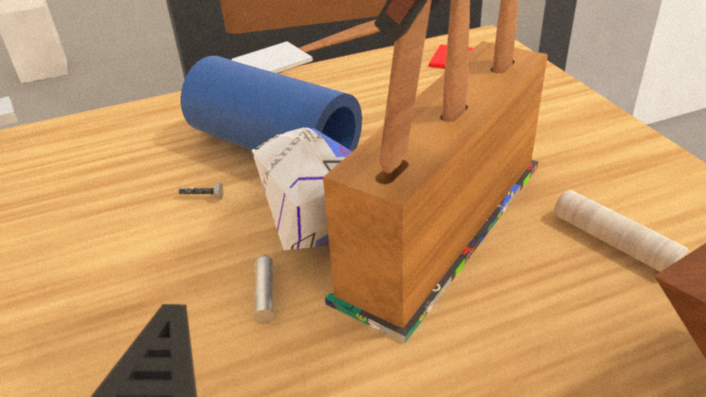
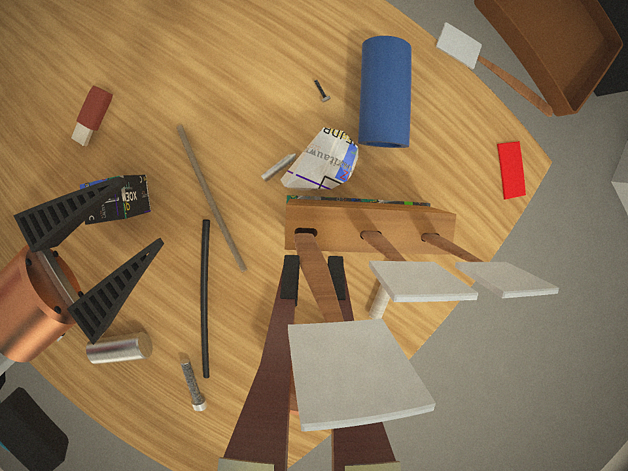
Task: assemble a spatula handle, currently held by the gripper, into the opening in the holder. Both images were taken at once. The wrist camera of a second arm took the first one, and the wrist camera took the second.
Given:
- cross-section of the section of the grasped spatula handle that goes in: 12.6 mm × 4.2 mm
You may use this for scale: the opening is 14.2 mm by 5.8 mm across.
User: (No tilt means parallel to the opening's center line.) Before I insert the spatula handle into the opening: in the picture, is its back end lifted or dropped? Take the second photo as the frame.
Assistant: Dropped

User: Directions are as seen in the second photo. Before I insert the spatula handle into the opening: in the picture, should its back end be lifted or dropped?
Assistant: Lifted

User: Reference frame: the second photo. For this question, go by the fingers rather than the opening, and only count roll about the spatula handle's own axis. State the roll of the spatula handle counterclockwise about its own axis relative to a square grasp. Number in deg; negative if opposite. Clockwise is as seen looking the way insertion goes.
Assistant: 0

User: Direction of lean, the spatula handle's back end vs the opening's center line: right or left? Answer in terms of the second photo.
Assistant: right

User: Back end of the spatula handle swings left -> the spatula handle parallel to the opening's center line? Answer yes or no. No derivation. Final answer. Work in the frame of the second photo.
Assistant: yes

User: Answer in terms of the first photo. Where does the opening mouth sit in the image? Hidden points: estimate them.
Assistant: [392, 171]

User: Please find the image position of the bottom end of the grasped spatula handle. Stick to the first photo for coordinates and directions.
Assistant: [391, 167]

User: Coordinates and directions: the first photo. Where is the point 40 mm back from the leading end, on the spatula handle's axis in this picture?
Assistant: [410, 37]

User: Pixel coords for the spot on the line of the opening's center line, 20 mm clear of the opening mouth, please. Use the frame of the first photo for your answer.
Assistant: [391, 113]

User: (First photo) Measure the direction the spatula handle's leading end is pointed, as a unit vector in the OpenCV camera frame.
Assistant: [-0.09, 0.81, 0.58]

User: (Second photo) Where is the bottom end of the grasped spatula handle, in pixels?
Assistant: [302, 235]

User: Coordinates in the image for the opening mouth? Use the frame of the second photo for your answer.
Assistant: [306, 232]

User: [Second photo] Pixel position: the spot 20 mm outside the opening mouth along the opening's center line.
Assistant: [306, 239]

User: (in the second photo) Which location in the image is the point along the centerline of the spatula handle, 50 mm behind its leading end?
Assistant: [314, 265]

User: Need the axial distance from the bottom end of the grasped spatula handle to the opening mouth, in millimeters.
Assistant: 3.1 mm

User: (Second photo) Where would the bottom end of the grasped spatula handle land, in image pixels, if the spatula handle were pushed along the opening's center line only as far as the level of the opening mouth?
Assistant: [302, 234]

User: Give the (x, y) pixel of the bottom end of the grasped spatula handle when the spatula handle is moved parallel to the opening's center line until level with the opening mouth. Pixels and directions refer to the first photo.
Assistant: [391, 175]
